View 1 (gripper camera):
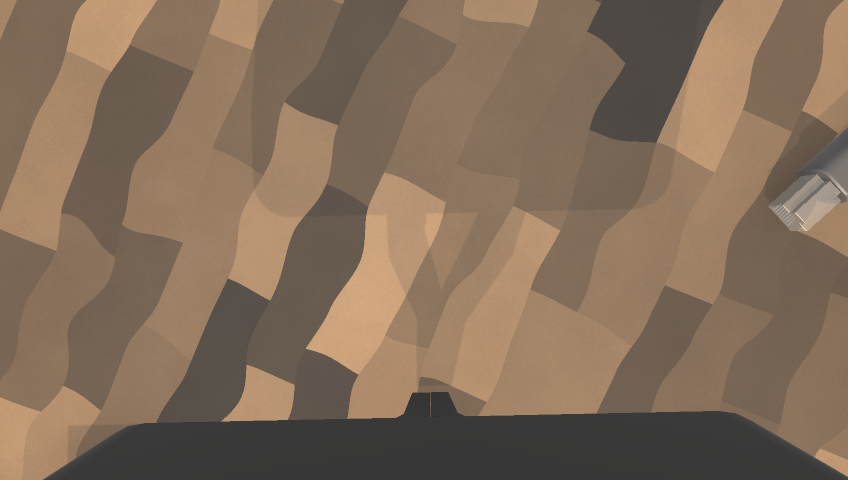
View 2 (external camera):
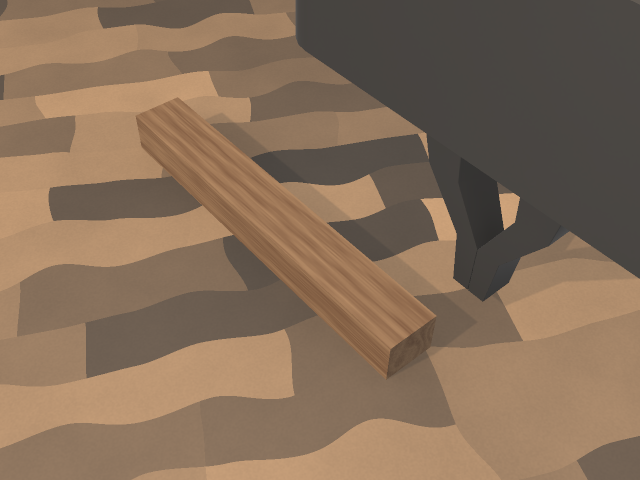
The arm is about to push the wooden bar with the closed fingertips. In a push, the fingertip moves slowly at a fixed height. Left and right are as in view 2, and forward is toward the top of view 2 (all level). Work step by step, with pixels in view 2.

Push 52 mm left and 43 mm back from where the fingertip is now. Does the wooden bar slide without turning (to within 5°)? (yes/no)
Center of mass: (268, 219)
Path: (480, 280) to (307, 404)
Looking along the push, its line passes 62 mm left of the center of mass.
Pushing on the left turns it clockwise.
Answer: no
